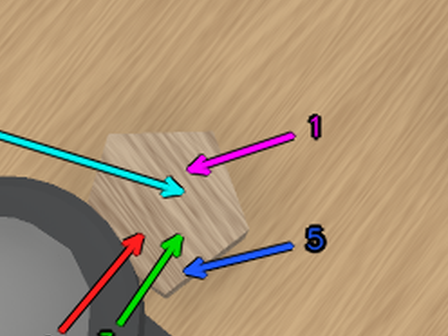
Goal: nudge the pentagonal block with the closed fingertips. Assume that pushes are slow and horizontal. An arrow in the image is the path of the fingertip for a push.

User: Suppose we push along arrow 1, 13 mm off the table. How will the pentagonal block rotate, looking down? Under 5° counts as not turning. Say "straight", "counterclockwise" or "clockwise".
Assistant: counterclockwise
